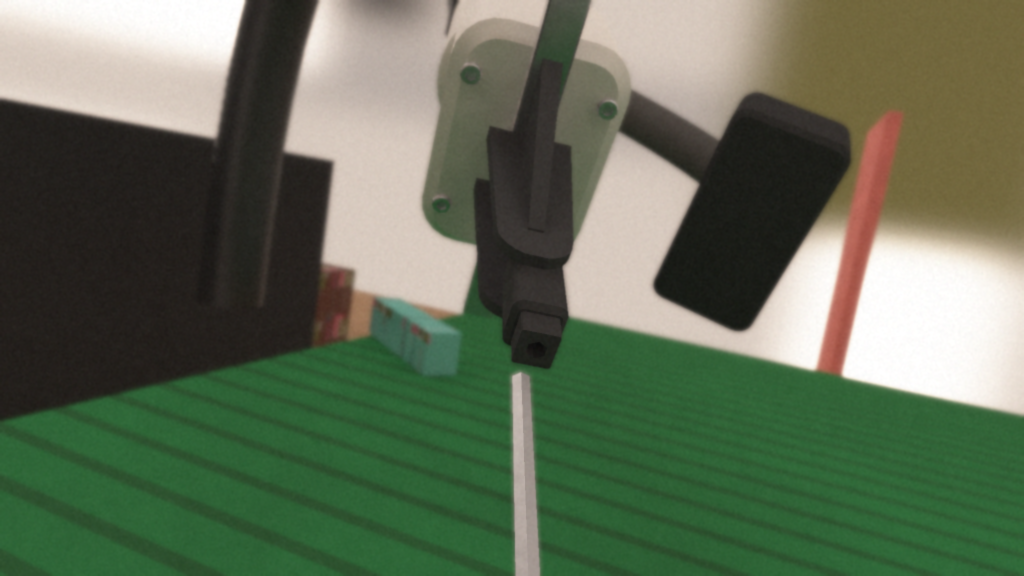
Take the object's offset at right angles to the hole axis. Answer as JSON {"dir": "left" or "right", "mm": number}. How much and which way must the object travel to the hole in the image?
{"dir": "right", "mm": 2.5}

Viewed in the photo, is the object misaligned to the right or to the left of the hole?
Left

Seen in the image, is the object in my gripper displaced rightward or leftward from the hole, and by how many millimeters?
Leftward, 2.5 mm

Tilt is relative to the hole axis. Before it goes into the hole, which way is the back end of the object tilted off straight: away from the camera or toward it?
The back end is tilted 3° toward the camera.

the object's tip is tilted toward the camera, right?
no

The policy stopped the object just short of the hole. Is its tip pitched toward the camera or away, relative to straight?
Its tip is pitched away from the camera.

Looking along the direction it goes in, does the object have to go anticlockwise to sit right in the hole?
No

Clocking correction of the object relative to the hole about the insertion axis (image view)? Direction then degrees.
CW 14 deg
